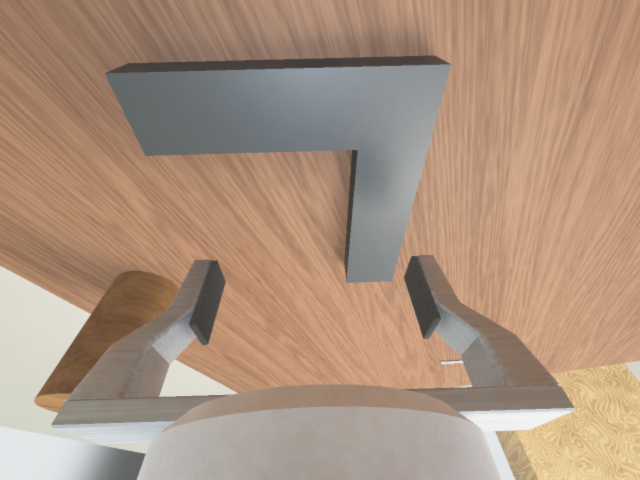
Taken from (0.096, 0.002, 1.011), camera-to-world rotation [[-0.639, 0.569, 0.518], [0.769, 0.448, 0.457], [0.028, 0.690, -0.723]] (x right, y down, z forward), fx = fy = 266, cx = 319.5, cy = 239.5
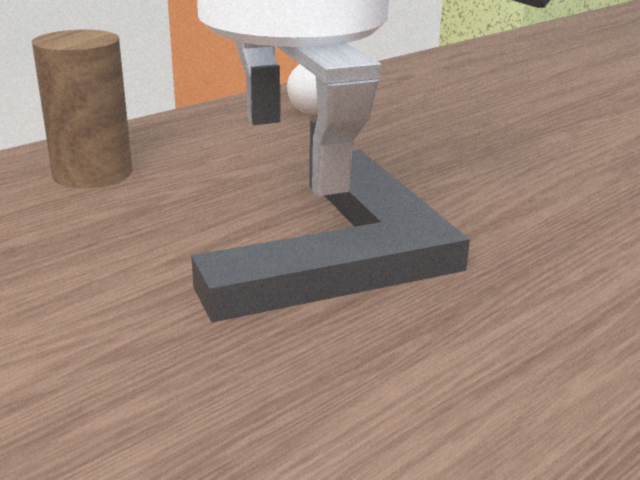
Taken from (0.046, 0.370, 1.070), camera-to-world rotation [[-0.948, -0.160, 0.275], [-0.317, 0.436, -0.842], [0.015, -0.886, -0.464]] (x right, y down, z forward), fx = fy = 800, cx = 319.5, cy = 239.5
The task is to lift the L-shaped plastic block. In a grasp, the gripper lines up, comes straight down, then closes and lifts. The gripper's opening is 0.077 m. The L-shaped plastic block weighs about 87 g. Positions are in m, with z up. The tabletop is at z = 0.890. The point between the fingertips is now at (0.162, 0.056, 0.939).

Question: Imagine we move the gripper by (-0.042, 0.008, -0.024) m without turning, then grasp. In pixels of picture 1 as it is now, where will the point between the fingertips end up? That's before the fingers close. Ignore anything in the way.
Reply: (392, 180)

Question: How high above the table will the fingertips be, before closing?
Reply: 0.024 m

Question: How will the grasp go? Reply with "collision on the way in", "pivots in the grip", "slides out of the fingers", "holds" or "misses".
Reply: misses
